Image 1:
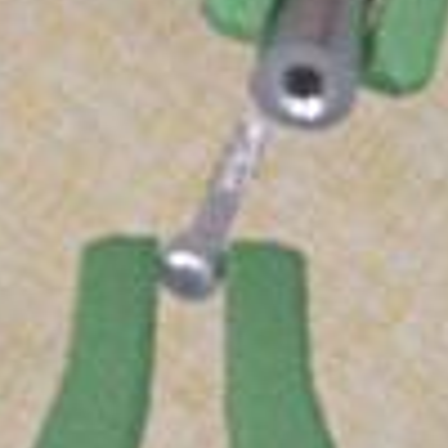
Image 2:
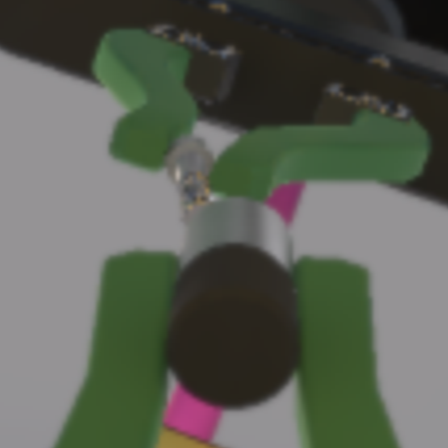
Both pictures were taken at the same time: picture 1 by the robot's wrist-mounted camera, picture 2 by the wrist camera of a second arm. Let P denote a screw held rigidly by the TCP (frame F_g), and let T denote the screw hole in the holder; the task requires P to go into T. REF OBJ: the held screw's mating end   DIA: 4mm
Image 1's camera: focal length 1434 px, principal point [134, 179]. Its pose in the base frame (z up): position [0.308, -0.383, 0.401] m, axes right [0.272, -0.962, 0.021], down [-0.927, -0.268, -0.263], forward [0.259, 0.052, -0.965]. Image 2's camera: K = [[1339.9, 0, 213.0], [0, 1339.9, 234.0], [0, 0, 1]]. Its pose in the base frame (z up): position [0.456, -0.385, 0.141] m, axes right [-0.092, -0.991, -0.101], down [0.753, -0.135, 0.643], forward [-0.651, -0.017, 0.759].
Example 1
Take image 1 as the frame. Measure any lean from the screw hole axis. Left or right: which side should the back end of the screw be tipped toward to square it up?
Right

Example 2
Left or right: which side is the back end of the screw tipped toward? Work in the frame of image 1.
Left

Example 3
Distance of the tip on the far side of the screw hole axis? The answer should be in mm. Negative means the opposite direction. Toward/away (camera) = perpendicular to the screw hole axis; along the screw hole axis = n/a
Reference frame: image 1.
-0.1
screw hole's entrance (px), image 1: [302, 89]
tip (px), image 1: [251, 129]
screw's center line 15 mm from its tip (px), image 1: [210, 223]
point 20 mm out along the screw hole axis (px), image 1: [274, 213]
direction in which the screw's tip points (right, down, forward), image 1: [0.33, -0.65, 0.68]
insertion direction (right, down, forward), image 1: [0.22, -0.67, 0.71]
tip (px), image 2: [200, 219]
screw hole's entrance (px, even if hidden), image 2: [236, 250]
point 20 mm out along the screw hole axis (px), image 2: [238, 194]
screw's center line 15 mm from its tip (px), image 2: [192, 177]
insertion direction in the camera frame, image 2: [-0.03, 0.33, -0.94]
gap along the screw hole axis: 8.5 mm
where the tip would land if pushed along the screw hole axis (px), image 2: [197, 244]
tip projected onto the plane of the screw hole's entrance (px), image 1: [264, 79]

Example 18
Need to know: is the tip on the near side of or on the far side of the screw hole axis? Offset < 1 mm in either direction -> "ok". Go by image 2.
ok
